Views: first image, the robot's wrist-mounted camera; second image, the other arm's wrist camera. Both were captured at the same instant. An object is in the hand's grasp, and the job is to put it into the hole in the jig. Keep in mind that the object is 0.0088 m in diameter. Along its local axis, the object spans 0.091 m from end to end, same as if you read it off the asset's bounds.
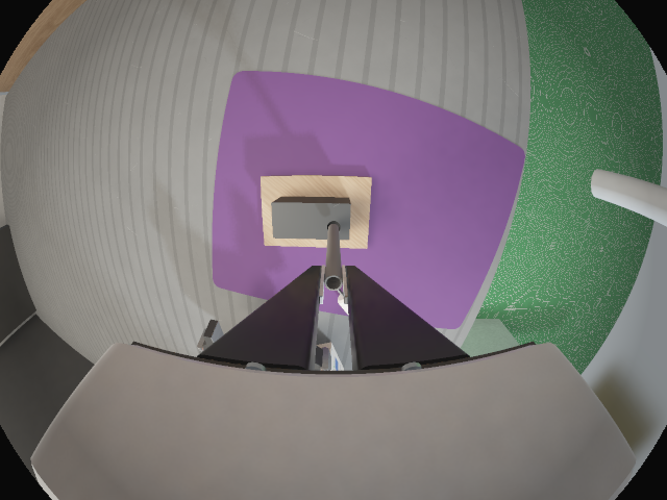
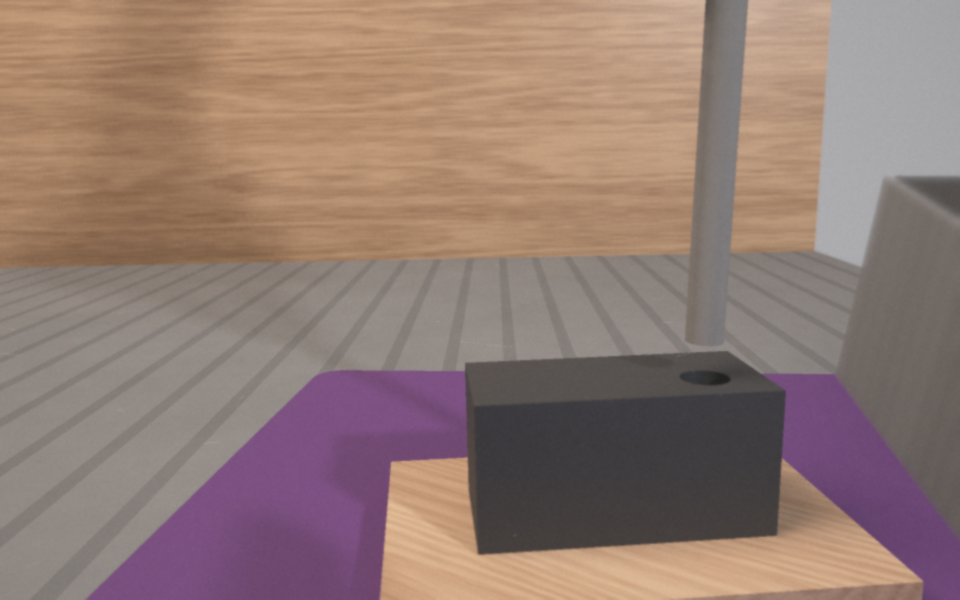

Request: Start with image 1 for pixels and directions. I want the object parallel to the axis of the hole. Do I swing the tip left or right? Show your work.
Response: Tip at (333, 228)
50 mm back along its center line: (333, 251)
If it were straight, that would be at (331, 251)
The difference has a component of 2.2 px right
At about 1.58 px/mm, that's 2.2 / 1.58 = 1.4 mm
Its back end leans asin(1.4 / 50) = 2° that way, so its tip points left
=> Right
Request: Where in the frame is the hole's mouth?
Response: (333, 227)
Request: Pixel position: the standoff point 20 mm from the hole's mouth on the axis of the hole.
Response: (333, 234)
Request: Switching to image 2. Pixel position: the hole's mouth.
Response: (704, 377)
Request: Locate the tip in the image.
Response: (704, 341)
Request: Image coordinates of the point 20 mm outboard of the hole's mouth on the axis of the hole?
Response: (708, 293)
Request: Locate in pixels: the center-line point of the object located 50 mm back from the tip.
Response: (718, 121)
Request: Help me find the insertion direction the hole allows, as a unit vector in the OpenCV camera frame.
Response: [0.02, 0.98, 0.21]
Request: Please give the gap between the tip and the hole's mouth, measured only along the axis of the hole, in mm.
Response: 8.5 mm
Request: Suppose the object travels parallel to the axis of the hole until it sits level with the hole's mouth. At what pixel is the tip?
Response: (702, 376)
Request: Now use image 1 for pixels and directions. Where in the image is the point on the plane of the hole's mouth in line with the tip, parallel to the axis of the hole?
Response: (333, 226)
